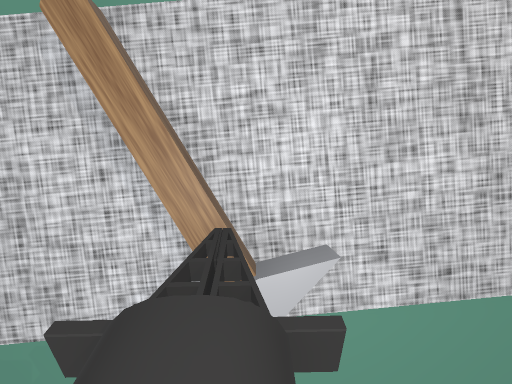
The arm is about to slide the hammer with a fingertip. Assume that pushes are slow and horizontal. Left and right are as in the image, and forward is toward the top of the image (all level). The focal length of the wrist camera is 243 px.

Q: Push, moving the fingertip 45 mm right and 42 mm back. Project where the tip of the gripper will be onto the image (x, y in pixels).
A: (292, 296)

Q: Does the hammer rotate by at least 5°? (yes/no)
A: yes
